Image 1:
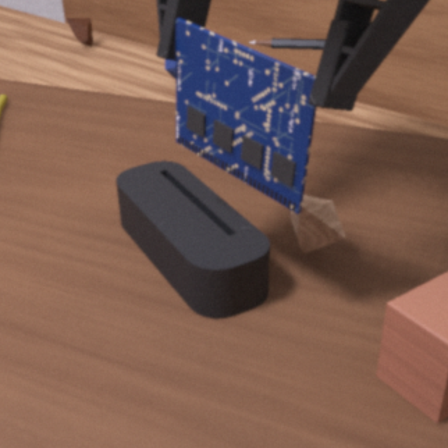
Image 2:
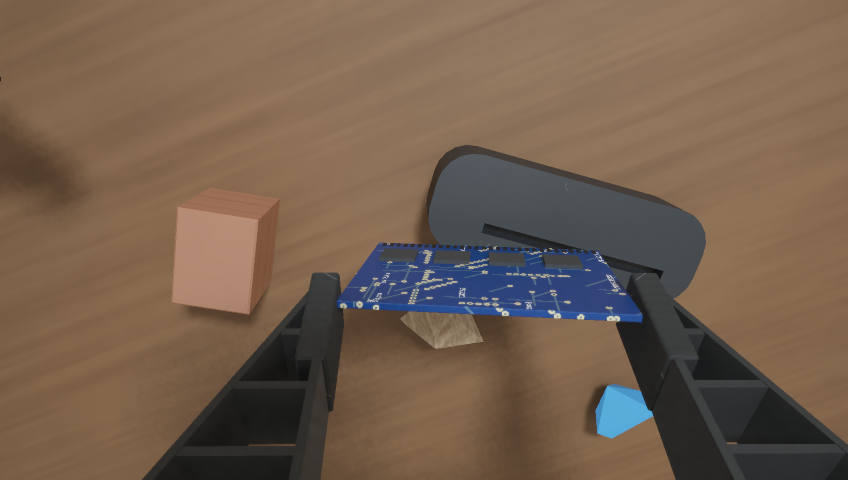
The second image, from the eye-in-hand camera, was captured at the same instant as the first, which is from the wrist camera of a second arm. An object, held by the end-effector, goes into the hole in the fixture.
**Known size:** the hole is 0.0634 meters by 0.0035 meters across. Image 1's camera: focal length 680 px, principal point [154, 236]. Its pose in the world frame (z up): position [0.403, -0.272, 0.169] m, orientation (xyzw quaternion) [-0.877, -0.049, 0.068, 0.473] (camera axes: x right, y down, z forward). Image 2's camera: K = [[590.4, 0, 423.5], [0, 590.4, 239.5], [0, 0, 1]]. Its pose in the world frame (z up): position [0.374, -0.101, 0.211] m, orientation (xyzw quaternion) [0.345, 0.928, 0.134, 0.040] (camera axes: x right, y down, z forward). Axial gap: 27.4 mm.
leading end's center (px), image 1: [234, 175]
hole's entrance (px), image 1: [194, 199]
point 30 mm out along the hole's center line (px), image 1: [191, 135]
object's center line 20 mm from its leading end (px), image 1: [237, 127]
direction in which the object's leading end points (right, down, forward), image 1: [0.02, 0.77, 0.64]
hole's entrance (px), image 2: [573, 252]
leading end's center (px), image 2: [486, 248]
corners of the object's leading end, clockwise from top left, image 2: [382, 242], [593, 250], [593, 255], [382, 247]
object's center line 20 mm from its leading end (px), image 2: [486, 269]
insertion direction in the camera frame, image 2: [-0.02, -0.28, 0.96]
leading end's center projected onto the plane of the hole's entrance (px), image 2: [476, 224]
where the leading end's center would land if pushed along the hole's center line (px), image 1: [234, 237]

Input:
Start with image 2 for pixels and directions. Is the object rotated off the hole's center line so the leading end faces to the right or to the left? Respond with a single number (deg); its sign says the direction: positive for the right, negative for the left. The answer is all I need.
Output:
7

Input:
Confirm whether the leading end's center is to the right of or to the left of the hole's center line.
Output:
left

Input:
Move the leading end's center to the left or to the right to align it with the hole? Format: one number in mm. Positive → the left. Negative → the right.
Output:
-32.8

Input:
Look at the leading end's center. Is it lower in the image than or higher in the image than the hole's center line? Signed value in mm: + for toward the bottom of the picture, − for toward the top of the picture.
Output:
-9.7

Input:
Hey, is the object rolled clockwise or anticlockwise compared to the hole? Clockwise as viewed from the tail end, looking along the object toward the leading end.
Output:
anticlockwise

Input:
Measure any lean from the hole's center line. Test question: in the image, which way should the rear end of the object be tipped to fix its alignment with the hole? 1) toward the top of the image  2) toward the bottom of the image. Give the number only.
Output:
2

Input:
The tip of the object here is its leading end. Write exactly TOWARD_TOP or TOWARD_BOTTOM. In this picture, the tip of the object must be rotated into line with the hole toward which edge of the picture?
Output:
TOWARD_TOP
